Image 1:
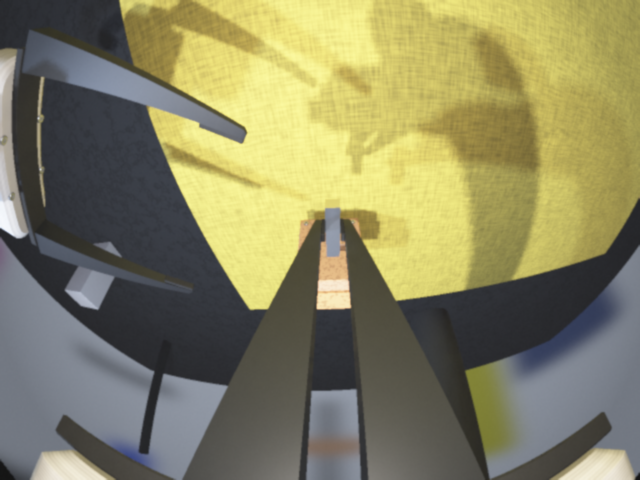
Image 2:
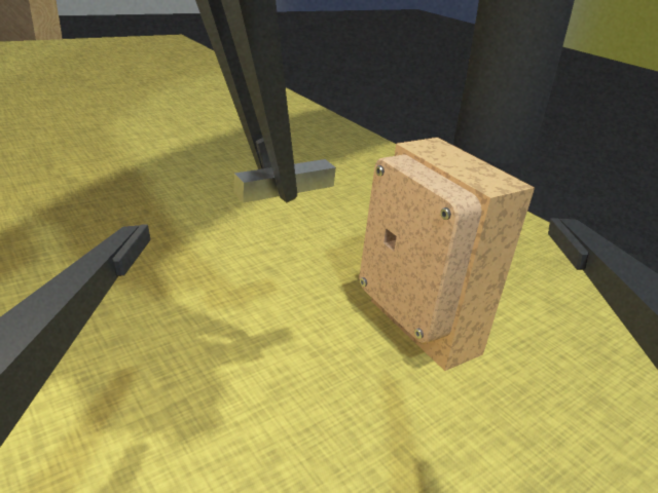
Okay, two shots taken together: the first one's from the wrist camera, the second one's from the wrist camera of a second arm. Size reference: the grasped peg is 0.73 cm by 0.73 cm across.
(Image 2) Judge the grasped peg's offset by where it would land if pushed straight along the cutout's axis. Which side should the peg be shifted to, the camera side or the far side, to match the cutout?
The far side, 27.6 mm.
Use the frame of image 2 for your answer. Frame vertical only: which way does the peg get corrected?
Toward the bottom
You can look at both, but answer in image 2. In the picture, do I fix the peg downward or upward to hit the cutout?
Fix it downward in the picture.
